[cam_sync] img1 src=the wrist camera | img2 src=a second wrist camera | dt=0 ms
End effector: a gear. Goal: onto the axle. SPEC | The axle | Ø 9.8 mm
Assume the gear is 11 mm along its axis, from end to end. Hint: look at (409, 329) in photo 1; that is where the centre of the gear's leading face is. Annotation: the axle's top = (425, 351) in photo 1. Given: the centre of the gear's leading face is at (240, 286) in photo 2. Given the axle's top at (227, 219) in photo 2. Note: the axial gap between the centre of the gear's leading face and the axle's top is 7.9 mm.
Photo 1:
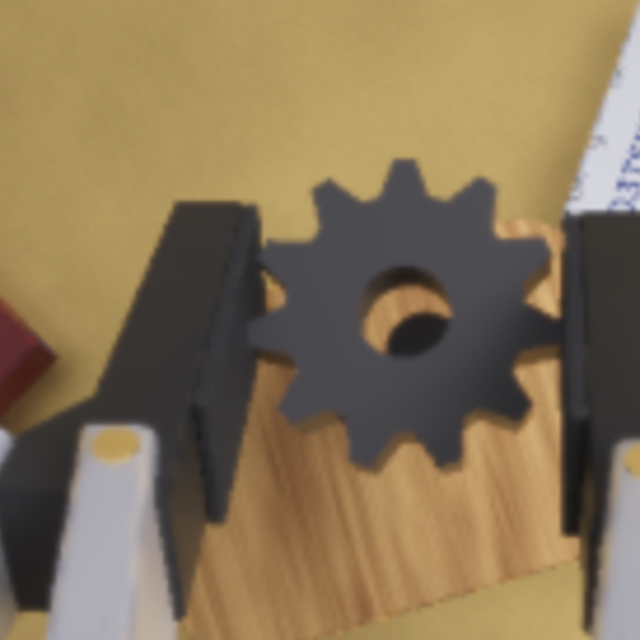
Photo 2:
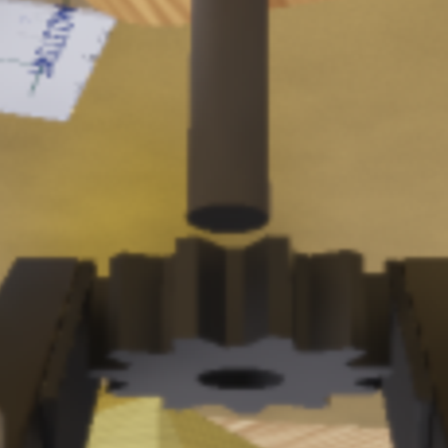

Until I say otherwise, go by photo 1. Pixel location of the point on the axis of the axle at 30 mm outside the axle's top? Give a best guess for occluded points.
(413, 303)
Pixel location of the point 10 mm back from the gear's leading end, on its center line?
(405, 313)
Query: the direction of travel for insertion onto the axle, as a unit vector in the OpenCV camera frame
[0.02, 0.22, 0.97]
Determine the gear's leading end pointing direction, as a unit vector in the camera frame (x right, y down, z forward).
[0.02, 0.22, 0.97]
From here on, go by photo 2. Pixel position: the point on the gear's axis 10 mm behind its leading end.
(240, 369)
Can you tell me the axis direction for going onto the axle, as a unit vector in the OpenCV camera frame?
[0.00, -0.89, 0.45]
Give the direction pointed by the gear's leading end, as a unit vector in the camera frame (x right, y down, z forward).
[0.00, -0.89, 0.45]
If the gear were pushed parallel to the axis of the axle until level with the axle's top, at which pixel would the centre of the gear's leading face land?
(241, 223)
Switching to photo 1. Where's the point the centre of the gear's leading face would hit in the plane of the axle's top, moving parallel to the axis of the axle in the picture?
(413, 341)
